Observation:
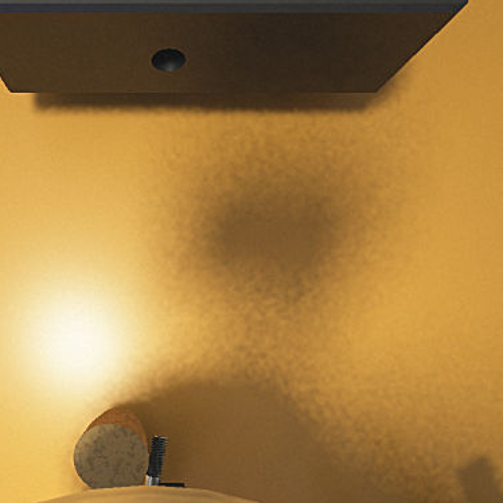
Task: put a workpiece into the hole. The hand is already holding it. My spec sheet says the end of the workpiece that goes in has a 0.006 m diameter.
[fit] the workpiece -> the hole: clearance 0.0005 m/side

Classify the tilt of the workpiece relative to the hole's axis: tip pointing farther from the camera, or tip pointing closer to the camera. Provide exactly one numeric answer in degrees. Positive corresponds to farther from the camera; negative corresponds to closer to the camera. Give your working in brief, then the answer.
If it were straight, the workpiece would be seen about 109° from end-on
It's seen about 97° from end-on
Its rear end leans 109 - 97 = 12° closer to the camera, so its tip points farther from the camera
So: 12
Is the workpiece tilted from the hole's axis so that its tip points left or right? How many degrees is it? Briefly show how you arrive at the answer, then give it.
Tip at [160, 435]
10 mm back along its center line: [155, 463]
If it were straight, that would be at [159, 461]
The difference has a component of 4.2 px left
At about 2.76 px/mm, that's 4.2 / 2.76 = 1.5 mm
Its rear end leans asin(1.5 / 10) = 9° that way, so its tip points right
So: right, 9 deg
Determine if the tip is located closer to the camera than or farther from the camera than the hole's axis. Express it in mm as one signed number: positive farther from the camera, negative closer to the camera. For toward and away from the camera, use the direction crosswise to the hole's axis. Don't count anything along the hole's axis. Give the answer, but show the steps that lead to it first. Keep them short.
Tip at [160, 435], hole at [168, 60]
Gap along the axis ≈ 86.1 mm
Pushed straight in, it lands at [165, 100]
Its miss has a component of 39.2 px farther from the camera
Scale that way ≈ 2.72 px/mm
Offset = 39.2 / 2.72 = 14.4 mm
So: 14.4
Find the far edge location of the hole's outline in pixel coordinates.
[168, 71]
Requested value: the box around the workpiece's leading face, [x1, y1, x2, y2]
[152, 434, 168, 437]
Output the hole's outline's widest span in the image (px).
34 px
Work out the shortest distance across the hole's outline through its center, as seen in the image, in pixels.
23 px
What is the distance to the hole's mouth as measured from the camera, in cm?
11.1 cm
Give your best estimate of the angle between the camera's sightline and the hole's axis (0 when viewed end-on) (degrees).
65 deg
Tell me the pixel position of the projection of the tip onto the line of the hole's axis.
[161, 450]
